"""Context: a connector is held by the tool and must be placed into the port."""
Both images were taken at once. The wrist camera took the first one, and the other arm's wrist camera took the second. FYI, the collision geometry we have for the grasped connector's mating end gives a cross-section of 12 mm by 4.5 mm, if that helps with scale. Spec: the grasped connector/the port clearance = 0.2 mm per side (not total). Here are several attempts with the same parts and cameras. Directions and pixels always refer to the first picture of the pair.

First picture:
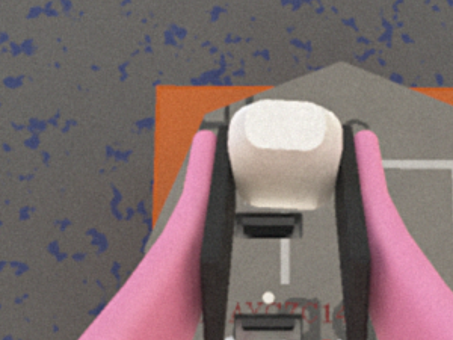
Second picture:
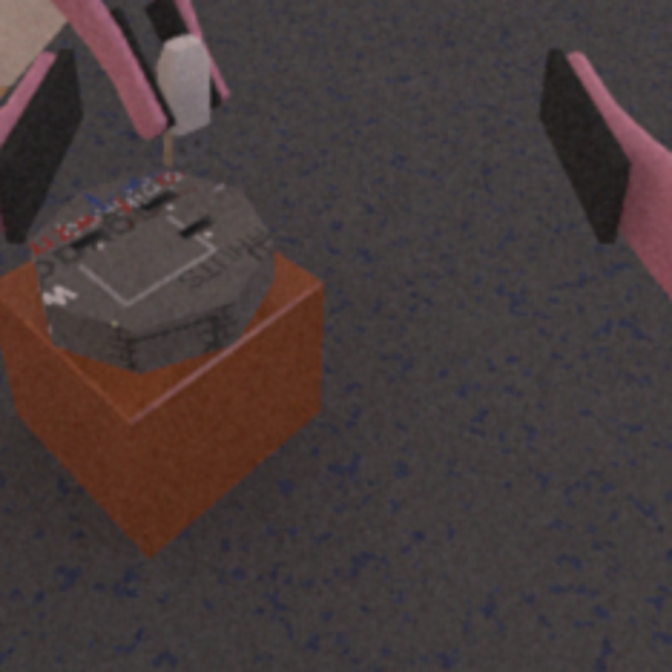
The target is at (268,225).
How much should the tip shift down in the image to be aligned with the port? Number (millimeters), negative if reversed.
-0.3
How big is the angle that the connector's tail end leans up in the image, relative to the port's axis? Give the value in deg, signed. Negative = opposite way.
2
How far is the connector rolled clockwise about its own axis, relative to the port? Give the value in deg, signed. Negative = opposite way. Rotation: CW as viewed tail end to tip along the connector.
3
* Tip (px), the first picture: (285,197)
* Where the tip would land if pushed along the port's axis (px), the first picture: (281,226)
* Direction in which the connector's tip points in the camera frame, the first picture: [0.00, 0.24, 0.97]

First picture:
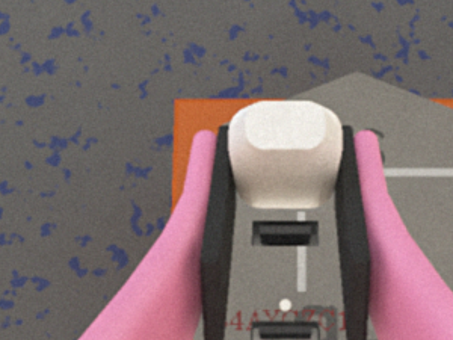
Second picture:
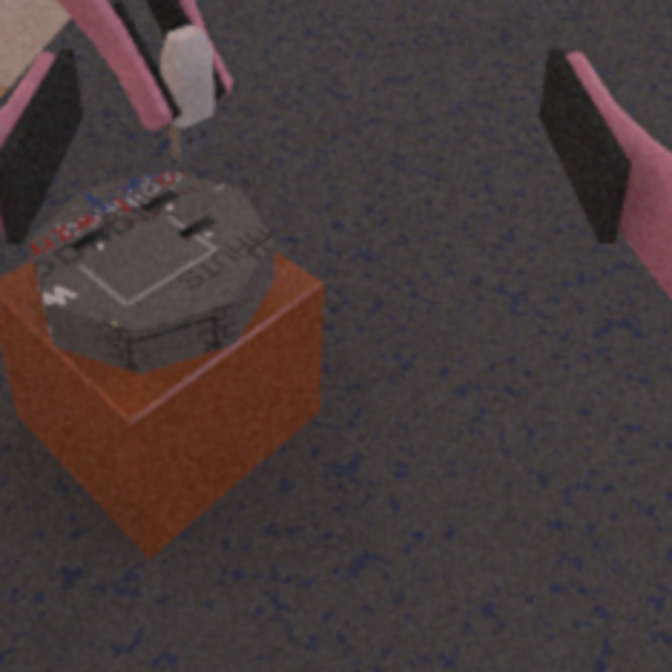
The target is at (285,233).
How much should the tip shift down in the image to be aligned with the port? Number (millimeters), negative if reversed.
0.0
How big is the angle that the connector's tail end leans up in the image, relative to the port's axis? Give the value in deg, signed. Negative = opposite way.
0
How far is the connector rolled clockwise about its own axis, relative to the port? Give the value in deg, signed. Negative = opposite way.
0
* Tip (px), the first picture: (285,197)
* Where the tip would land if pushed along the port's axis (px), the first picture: (285,233)
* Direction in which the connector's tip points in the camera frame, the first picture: [0.00, 0.24, 0.97]

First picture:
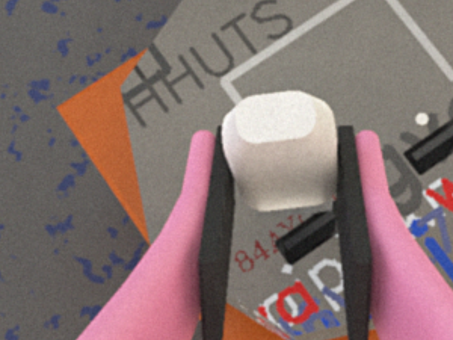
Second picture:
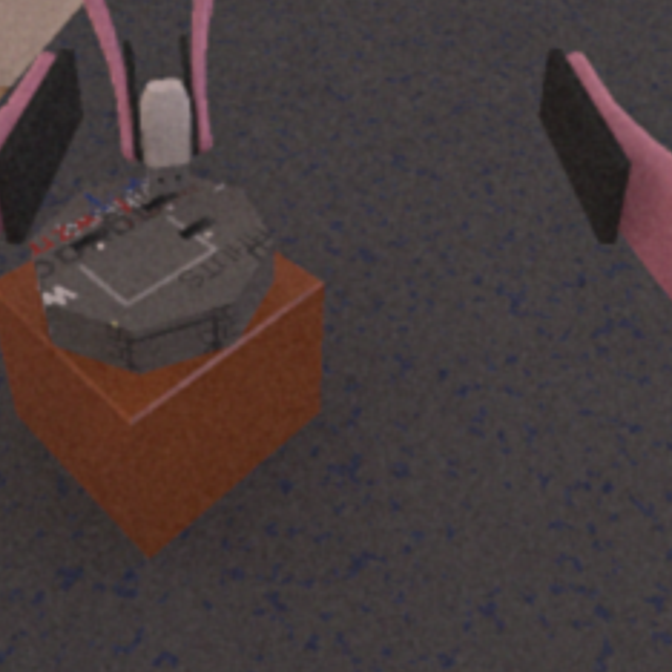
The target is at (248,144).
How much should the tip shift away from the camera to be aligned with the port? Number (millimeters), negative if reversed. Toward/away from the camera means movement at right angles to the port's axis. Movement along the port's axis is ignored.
12.7
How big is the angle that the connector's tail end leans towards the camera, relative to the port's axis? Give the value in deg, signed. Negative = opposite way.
-2
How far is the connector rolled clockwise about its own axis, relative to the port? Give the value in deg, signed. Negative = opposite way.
29
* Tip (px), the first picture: (293,201)
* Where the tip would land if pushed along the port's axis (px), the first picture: (293,211)
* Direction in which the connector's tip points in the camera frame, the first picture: [0.06, 0.28, 0.96]

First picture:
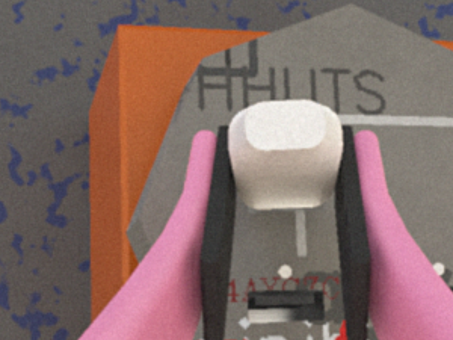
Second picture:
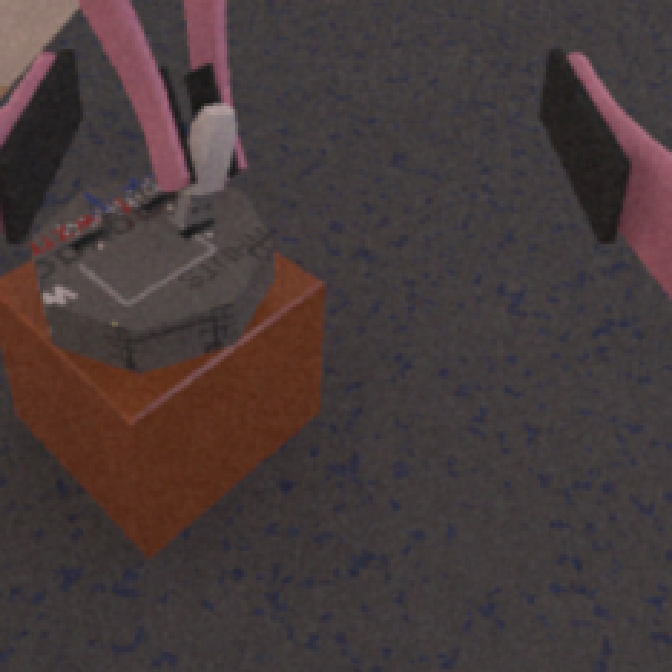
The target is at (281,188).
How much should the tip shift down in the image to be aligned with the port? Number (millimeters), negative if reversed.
-1.8
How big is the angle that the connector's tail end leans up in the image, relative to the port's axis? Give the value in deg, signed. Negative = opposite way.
3
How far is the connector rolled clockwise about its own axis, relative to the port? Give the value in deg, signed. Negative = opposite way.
0
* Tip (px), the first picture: (285,197)
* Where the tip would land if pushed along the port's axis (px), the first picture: (282,199)
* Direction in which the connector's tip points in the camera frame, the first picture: [0.00, 0.24, 0.97]
